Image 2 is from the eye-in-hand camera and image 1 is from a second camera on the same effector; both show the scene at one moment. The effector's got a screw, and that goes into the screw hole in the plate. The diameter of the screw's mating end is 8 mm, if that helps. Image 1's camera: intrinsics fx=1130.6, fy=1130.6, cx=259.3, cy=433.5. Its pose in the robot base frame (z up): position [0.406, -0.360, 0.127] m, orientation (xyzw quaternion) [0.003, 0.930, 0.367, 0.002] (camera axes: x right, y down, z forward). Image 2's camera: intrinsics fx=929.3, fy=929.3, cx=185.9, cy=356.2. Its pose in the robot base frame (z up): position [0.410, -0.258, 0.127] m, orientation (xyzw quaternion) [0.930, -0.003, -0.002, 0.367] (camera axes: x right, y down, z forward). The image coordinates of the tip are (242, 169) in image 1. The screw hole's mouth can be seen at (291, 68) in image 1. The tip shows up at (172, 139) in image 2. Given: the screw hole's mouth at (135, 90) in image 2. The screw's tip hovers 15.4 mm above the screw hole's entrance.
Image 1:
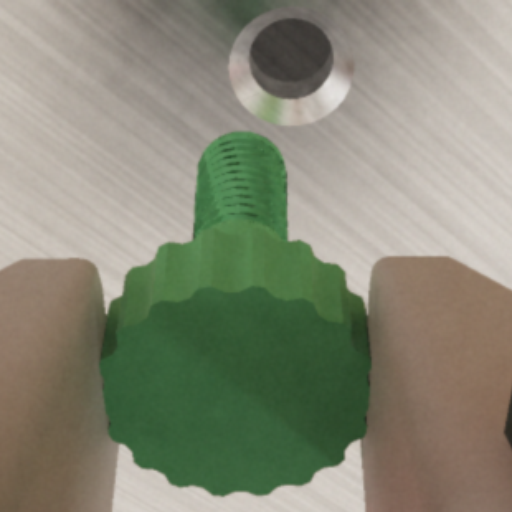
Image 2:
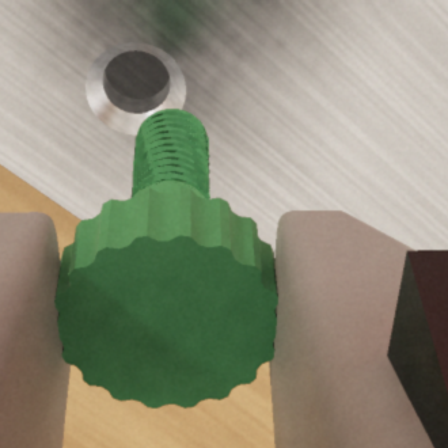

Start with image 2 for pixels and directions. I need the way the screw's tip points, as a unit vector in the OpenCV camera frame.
[0.00, -0.68, 0.73]

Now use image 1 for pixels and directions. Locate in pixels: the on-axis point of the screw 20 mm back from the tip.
(238, 305)

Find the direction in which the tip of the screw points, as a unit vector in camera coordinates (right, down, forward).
[0.00, -0.68, 0.73]

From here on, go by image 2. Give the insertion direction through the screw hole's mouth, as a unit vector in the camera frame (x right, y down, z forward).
[0.00, -0.68, 0.73]

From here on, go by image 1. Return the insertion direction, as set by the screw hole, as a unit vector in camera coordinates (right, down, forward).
[0.00, -0.68, 0.73]

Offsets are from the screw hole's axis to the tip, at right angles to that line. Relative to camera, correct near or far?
Near

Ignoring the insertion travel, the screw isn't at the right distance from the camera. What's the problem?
It's too far from the camera.

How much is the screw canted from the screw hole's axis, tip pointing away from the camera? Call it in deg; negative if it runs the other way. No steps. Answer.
0

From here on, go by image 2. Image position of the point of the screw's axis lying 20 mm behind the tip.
(169, 251)

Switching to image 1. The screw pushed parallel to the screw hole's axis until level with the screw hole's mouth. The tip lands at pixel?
(244, 89)

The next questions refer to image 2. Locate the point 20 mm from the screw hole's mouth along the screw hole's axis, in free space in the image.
(128, 180)

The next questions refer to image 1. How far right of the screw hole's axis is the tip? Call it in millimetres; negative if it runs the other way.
-4.6

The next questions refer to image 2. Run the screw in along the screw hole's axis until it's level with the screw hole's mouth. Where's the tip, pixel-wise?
(173, 73)

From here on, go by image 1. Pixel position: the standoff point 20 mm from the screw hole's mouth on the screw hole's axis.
(296, 174)
